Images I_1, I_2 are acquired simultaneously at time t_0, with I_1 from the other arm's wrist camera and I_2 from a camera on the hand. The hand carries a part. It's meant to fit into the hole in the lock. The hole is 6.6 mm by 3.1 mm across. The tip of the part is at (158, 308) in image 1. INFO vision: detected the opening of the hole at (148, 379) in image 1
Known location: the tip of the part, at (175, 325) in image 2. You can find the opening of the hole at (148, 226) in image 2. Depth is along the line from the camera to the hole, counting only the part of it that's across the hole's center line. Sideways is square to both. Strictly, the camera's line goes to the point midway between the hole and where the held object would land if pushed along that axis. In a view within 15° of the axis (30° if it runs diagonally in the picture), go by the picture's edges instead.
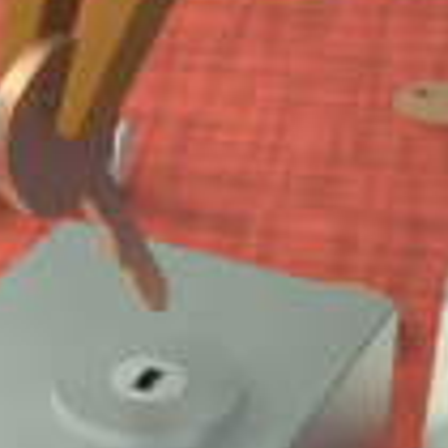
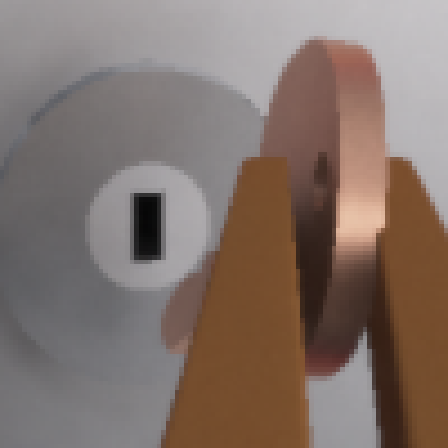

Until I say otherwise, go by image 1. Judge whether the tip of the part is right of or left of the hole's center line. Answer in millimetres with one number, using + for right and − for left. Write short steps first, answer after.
Leading end at (158, 308), hole at (148, 379)
Gap along the axis ≈ 9.2 mm
Pushed straight in, it lands at (157, 357)
Its miss has a component of 8.9 px right
Scale that way ≈ 6.33 px/mm
Offset = 8.9 / 6.33 = 1.4 mm
Answer: 1.4
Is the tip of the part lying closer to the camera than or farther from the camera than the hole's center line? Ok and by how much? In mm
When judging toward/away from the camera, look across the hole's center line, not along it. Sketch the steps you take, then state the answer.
Image 1: leading end at (158, 308), hole at (148, 379)
Image 2: leading end at (175, 325), hole at (148, 226)
Let g be the gap along the axis, d the offset away from image 1's camera, and s the offset to the right in image 1
s ≈ 1.4 mm
In image 1 it looks 11.3 mm out along the axis: 0.83 g + 0.56 d = 11.3
In image 2 it looks 9.1 mm out along the axis: 0.3 g + 0.95 d + 0.09 s = 9.1
Solving: g = 9.2 mm, d = 6.5 mm
Answer: Farther, 6.5 mm
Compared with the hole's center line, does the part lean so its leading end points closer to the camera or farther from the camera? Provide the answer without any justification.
Farther
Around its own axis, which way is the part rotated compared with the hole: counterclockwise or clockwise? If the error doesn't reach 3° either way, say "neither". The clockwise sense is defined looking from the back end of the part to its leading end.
Clockwise
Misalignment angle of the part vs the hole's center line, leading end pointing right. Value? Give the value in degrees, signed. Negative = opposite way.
19
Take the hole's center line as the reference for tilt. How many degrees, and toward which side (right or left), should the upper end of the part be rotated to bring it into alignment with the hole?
19° to the right
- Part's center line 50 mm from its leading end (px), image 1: (42, 105)
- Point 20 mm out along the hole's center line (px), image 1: (150, 269)
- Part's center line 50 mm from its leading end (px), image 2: (333, 190)
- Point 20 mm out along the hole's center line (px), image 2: (172, 292)
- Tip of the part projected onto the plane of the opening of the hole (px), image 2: (164, 293)
